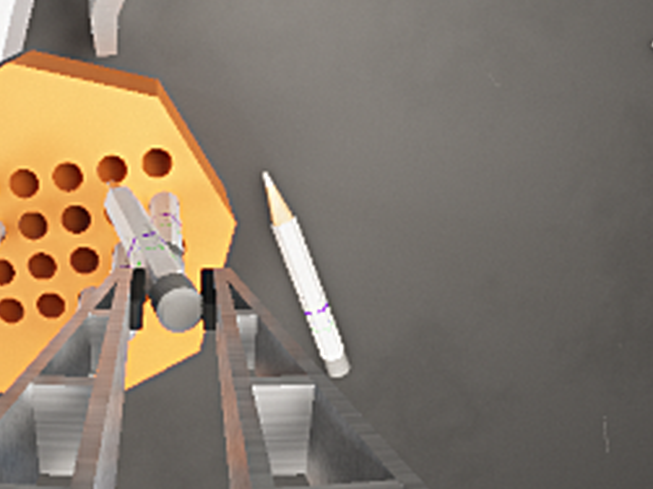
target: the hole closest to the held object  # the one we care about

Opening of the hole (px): [112, 170]
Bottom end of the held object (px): [110, 181]
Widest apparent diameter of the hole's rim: 31 px
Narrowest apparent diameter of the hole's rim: 30 px
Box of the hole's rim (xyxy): [96, 154, 127, 185]
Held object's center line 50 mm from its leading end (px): [140, 237]
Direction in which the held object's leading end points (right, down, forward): [-0.22, -0.23, 0.95]
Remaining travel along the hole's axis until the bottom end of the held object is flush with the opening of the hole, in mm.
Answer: Can't tell exactly when looking along the axis: about 5 to 29 mm. A look from the side would help.
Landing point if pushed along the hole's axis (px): [112, 173]
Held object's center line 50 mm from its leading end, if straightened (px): [96, 238]
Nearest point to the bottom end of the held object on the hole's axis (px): [110, 178]
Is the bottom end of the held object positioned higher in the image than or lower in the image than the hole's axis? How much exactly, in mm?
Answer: Lower, 1.0 mm
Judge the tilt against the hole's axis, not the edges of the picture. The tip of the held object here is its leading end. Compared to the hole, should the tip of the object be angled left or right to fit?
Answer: Right.
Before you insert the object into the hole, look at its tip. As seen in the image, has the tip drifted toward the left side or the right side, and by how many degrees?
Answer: The left side, 12 degrees
